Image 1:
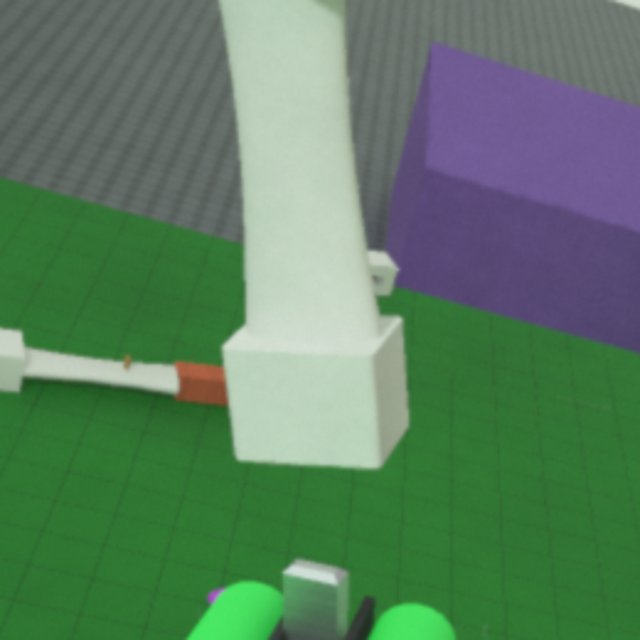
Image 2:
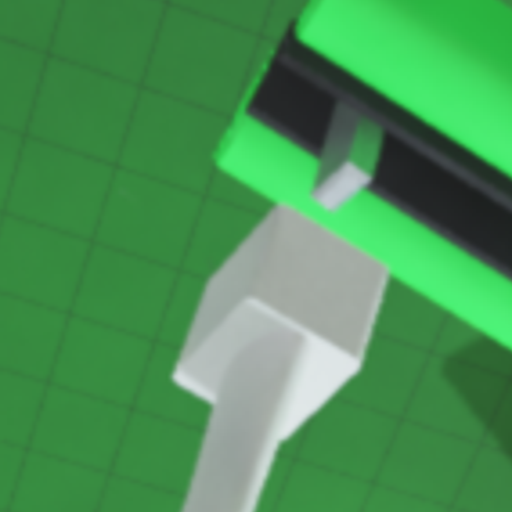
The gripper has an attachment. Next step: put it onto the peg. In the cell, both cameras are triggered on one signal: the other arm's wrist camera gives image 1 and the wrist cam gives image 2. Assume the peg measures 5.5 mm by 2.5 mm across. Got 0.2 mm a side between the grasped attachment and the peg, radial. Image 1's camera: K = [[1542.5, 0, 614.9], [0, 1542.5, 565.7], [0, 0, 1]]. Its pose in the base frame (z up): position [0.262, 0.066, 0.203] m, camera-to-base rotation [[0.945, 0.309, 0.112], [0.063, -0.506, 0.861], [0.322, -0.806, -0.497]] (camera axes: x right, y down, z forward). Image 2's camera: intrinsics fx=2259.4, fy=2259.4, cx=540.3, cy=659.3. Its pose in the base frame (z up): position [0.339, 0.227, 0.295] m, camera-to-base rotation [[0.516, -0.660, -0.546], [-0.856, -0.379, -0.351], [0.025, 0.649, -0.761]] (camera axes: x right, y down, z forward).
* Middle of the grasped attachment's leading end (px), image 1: [324, 443]
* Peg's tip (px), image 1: [315, 566]
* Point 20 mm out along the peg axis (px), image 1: [316, 369]
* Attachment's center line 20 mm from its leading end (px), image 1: [304, 227]
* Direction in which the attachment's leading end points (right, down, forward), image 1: [0.00, 0.88, 0.47]
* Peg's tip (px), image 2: [339, 192]
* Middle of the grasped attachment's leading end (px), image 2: [297, 275]
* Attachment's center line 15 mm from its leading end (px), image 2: [251, 412]
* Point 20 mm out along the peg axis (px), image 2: [294, 352]
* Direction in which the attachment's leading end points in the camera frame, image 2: [0.18, -0.81, 0.56]
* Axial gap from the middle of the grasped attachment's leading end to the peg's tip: 12 mm
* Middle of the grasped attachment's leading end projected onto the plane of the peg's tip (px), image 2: [324, 180]
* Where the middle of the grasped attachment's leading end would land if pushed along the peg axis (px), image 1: [323, 559]
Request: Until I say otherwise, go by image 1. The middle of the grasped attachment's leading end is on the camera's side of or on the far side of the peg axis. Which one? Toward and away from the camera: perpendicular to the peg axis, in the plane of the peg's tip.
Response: Far side
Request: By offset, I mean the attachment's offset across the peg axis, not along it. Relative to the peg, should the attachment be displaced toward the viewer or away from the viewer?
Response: Toward the viewer
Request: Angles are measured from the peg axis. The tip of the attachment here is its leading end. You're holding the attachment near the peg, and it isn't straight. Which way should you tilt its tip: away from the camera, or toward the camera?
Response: away
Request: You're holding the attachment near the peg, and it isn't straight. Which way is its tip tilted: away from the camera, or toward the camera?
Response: toward
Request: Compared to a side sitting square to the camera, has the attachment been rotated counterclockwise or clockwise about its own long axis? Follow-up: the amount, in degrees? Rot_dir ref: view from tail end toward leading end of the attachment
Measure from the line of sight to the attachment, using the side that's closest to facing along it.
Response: 19° clockwise
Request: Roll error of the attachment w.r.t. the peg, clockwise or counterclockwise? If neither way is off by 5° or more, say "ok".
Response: Counterclockwise
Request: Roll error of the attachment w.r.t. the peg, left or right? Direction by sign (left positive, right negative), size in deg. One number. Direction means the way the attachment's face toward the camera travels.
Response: -6
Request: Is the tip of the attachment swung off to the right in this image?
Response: Yes.
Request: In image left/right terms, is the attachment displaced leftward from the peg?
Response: No
